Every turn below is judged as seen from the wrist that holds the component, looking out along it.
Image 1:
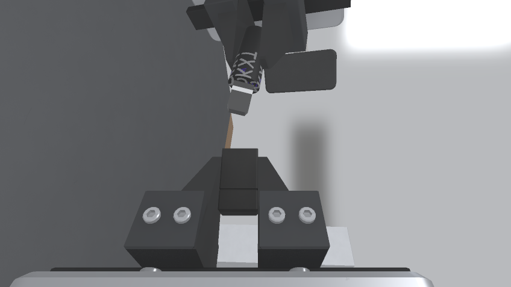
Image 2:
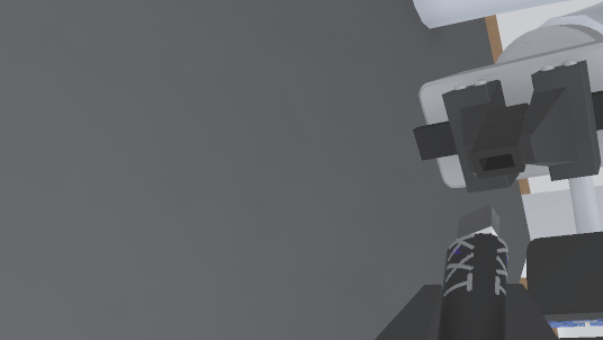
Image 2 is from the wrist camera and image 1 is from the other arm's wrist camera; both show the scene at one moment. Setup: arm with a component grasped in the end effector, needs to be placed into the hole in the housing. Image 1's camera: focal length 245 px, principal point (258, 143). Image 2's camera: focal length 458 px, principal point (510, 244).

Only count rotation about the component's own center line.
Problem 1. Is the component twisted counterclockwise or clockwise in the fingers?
Counterclockwise
